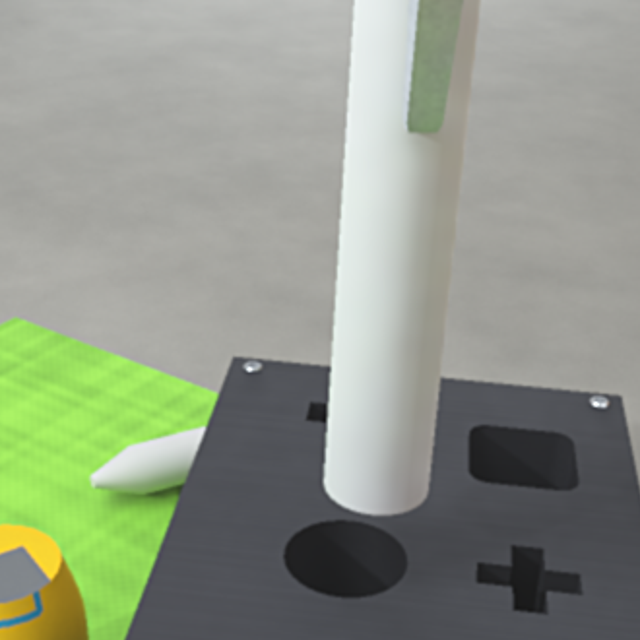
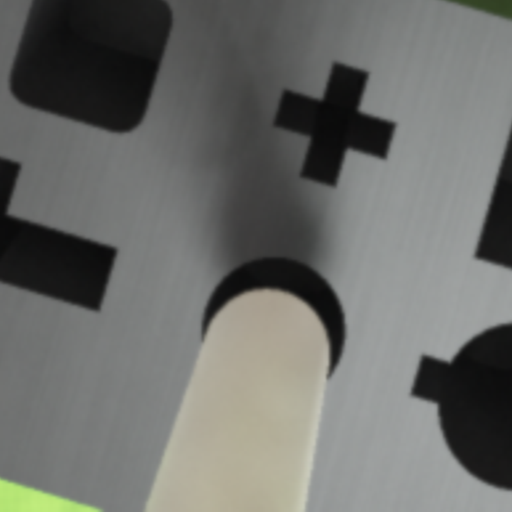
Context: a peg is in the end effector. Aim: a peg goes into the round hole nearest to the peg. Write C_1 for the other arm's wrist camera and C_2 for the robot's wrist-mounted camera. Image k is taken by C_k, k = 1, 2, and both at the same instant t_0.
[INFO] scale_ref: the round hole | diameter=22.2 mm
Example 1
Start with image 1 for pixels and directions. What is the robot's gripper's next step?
Move the peg 4.3 mm to the left. Then guide it straight in.
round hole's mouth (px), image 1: [345, 557]
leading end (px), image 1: [376, 484]
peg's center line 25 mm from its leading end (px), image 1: [387, 356]
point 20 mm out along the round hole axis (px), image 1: [352, 463]
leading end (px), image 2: [266, 354]
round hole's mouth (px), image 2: [273, 330]
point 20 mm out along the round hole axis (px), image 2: [257, 401]
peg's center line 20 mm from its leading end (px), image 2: [246, 432]
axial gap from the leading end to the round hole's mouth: 15.8 mm
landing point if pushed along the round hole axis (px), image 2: [278, 302]
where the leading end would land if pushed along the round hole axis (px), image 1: [370, 558]
